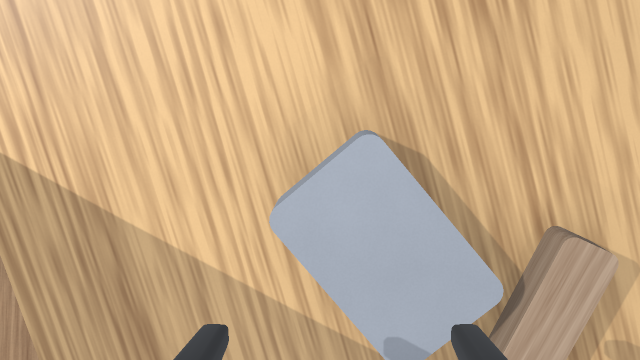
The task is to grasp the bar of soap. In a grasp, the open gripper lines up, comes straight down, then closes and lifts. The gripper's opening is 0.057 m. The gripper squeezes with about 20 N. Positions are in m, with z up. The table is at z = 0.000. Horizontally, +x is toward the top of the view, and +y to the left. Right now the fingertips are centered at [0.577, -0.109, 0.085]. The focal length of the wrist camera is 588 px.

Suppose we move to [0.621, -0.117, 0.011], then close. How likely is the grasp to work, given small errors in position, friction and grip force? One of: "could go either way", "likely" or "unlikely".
unlikely

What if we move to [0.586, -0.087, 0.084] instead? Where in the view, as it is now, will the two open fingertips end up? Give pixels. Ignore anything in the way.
[143, 299] and [365, 299]

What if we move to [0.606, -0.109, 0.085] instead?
[226, 224] and [455, 223]

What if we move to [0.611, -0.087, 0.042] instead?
[180, 181] and [358, 179]

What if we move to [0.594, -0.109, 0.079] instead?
[230, 267] and [449, 266]

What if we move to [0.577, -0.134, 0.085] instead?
[324, 336] and [549, 336]
